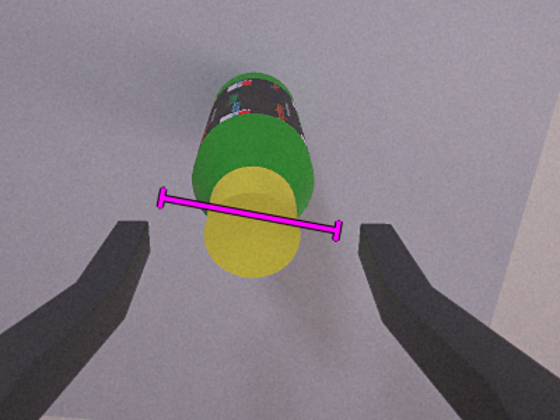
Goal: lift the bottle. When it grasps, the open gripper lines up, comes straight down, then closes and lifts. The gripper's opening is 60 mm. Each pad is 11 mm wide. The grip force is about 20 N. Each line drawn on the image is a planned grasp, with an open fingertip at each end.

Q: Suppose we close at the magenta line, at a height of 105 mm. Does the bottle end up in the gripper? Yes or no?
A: Yes
